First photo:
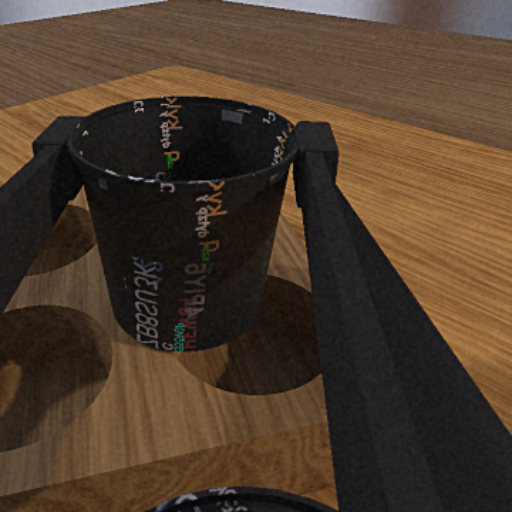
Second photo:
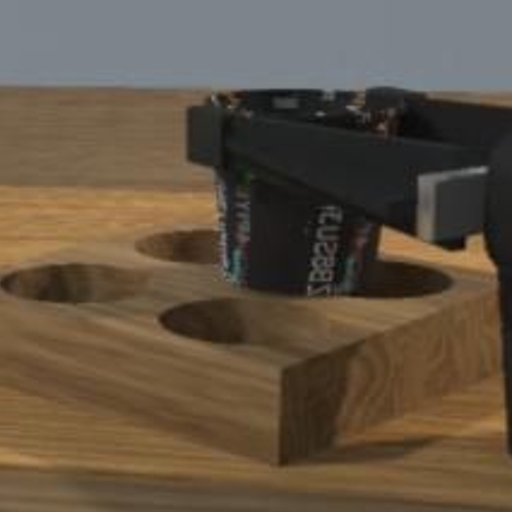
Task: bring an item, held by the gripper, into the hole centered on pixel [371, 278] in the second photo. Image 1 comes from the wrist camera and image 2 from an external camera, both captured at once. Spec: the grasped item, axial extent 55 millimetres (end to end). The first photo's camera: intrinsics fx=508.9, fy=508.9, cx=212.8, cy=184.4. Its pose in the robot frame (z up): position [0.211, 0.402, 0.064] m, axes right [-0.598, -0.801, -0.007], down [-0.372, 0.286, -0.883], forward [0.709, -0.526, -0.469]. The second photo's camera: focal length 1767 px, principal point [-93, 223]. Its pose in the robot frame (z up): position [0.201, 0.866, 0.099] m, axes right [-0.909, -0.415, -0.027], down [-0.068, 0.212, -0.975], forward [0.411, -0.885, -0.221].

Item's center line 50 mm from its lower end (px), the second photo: [303, 117]
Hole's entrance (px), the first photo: [251, 325]
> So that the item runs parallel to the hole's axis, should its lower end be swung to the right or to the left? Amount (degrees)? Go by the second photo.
Right, 0.8°
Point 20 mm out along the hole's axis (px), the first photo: [253, 269]
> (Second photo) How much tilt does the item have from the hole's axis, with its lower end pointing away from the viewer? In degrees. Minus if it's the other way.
-1.4
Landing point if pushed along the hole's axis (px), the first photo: [186, 298]
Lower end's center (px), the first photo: [186, 296]
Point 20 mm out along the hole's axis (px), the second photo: [373, 215]
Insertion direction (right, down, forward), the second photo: [0.03, 0.97, 0.22]
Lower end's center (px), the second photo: [297, 277]
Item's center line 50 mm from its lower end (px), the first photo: [185, 148]
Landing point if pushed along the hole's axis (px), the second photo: [297, 279]
